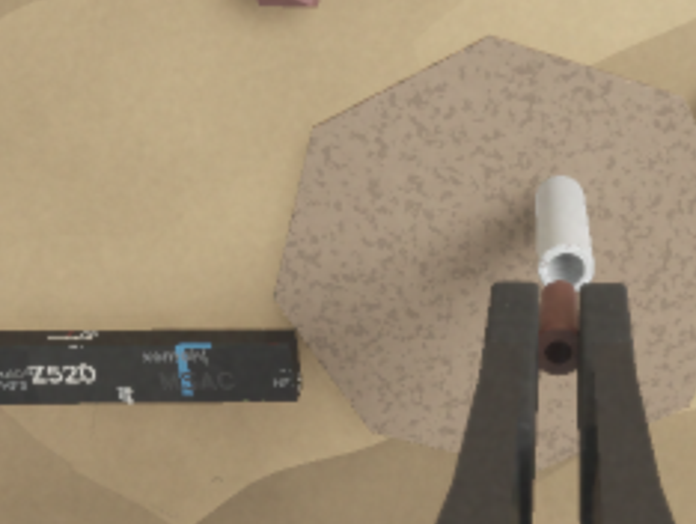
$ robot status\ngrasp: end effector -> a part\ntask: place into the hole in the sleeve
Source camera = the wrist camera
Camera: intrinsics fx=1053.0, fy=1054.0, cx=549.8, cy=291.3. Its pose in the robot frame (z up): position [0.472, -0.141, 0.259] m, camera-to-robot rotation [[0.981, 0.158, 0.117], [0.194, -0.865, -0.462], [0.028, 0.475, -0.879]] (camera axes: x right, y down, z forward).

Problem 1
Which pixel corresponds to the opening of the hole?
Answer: (566, 270)

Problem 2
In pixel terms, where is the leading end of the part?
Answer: (559, 296)

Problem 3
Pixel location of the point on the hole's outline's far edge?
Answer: (567, 287)

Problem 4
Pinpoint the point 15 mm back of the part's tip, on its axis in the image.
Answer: (558, 335)

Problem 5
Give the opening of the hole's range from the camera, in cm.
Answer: 20.6 cm

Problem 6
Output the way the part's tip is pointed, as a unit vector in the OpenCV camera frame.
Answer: [0.01, -0.45, 0.89]

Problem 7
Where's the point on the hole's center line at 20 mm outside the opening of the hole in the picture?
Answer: (570, 321)

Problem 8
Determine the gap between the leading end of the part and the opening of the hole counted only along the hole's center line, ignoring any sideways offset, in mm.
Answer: 11

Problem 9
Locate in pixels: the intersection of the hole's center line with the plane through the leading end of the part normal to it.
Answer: (568, 296)

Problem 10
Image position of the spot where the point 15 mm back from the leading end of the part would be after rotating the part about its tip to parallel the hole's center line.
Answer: (562, 337)

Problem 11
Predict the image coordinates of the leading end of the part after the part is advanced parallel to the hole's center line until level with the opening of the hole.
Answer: (557, 270)

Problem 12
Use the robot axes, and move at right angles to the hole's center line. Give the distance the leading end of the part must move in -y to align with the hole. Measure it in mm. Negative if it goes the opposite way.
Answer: 0

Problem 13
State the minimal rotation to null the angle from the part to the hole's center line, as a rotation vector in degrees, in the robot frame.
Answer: [1, 3, 0]

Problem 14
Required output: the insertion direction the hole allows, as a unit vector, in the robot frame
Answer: [0.00, 0.00, -1.00]

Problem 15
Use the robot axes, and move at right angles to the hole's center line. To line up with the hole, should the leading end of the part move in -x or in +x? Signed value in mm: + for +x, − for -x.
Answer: 2

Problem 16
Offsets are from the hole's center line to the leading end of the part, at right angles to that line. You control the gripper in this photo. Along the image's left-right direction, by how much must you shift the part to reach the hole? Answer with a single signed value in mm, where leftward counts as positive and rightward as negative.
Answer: -2 mm

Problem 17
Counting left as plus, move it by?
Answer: -2 mm

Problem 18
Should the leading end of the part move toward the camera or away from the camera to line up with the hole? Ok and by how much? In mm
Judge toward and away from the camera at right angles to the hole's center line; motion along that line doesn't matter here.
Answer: 0 mm

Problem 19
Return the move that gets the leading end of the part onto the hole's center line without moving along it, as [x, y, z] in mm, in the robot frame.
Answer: [1.7, 0.3, 0.0]
